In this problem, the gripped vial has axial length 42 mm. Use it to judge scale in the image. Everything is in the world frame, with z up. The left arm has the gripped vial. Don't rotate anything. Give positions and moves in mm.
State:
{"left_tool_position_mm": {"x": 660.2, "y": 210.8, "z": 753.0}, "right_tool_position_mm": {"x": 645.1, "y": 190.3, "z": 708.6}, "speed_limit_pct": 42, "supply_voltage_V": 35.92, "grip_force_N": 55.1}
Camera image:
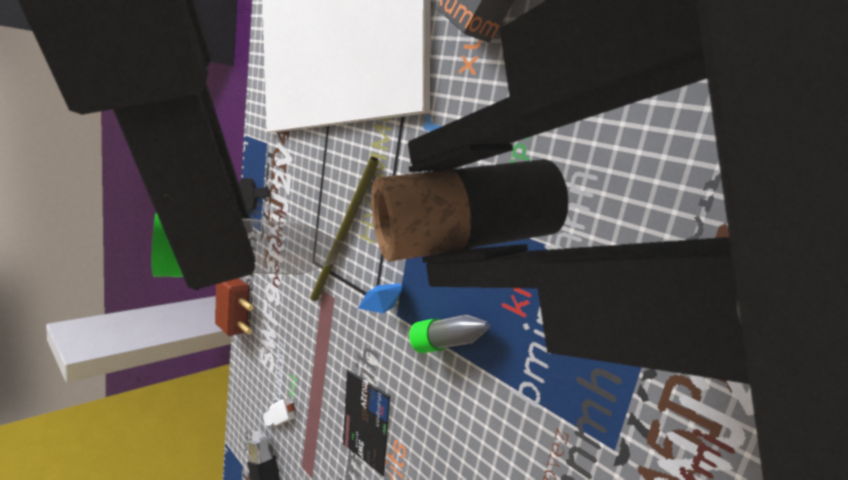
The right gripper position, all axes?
{"x": 645.1, "y": 190.3, "z": 708.6}
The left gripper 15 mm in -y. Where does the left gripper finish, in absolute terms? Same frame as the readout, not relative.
{"x": 660.2, "y": 195.8, "z": 753.0}
